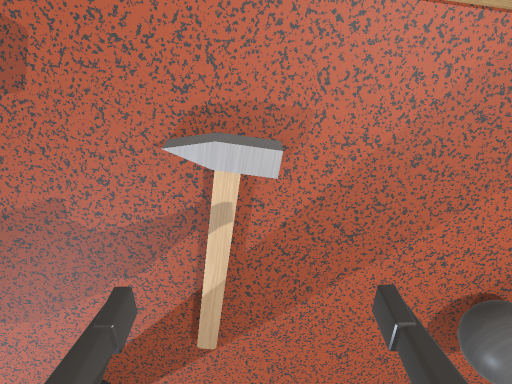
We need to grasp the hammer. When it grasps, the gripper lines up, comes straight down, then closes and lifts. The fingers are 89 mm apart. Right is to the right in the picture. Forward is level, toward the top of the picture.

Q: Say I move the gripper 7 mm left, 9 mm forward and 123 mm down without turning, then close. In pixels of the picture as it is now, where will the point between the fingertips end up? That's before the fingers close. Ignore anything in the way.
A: [243, 157]

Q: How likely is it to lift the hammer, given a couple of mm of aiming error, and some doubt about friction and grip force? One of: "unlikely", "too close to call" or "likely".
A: too close to call

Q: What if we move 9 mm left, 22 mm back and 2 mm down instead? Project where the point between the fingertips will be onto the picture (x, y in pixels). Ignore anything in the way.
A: [232, 333]

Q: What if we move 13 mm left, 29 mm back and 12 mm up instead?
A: [220, 378]

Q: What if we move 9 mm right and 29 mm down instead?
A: [274, 250]
